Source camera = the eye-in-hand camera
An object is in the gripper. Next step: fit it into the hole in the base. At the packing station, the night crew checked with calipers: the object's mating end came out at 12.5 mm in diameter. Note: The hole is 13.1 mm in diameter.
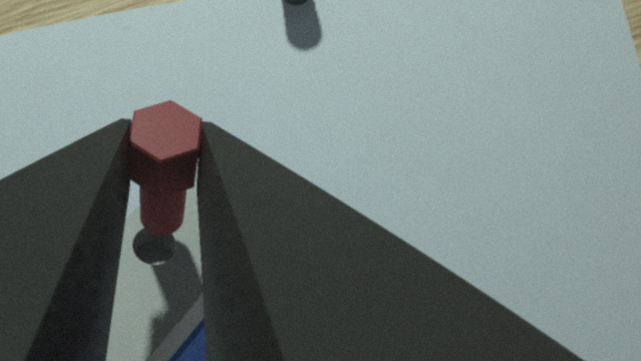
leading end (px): [161, 216]
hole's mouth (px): [154, 244]
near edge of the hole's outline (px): [153, 264]
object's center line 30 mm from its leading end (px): [164, 154]
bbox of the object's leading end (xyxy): [140, 197, 183, 235]
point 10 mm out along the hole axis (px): [154, 229]
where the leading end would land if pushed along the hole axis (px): [160, 234]
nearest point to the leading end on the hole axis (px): [155, 227]
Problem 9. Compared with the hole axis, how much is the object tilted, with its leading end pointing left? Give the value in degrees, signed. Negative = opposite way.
0
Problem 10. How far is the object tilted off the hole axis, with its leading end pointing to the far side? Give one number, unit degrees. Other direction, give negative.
-1
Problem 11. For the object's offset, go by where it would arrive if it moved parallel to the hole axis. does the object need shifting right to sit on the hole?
no
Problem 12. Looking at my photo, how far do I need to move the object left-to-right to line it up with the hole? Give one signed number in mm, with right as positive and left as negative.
-2 mm
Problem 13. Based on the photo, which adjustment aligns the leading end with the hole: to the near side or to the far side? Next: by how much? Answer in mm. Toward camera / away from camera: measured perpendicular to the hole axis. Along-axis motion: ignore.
near side, 4 mm
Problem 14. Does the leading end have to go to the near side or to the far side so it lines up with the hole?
near side
